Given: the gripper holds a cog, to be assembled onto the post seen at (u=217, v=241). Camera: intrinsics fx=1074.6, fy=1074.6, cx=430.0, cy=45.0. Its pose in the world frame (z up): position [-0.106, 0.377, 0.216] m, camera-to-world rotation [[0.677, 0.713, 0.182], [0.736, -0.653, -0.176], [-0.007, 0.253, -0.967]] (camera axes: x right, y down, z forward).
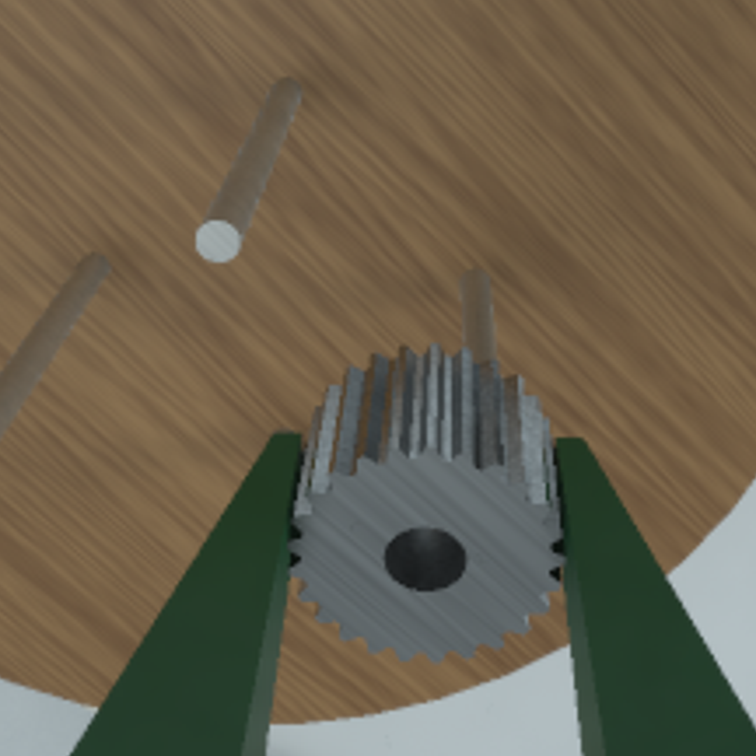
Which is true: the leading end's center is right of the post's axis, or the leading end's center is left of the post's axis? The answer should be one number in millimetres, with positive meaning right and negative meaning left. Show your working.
Leading end at [430, 446], post at [217, 241]
Gap along the axis ≈ 29.6 mm
Pushed straight on, it lands at [431, 307]
Its miss has a component of 222.9 px right
Scale that way ≈ 7.71 px/mm
Offset = 222.9 / 7.71 = 28.9 mm
=> 28.9

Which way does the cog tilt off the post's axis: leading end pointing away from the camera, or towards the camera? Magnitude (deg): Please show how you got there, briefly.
If it were straight, the cog would be seen about 35° from end-on
It's seen about 41° from end-on
Its rear end leans 41 - 35 = 6° away from the camera, so its leading end points towards the camera
=> 6 degrees towards

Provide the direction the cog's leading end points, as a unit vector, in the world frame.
[-0.06, 0.08, -0.99]

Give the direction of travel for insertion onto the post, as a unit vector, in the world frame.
[0.00, 0.00, -1.00]

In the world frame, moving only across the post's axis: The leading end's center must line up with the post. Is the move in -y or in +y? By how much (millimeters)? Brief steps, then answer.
Move right ≈ -28.9 mm, along [0.82, 0.57, 0.00]
Move away from the camera ≈ -3.0 mm, along [0.57, -0.82, 0.00]
y: -28.9 × 0.57 + -3.0 × -0.82 = -14.0 mm
=> 14.0 mm -y

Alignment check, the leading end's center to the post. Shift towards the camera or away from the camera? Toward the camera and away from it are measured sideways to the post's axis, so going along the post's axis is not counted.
towards

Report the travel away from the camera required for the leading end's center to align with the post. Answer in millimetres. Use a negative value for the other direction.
-3.0
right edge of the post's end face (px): [240, 246]
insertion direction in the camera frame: [0.01, -0.25, 0.97]
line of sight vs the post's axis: 27 degrees
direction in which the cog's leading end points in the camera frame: [0.03, -0.35, 0.94]
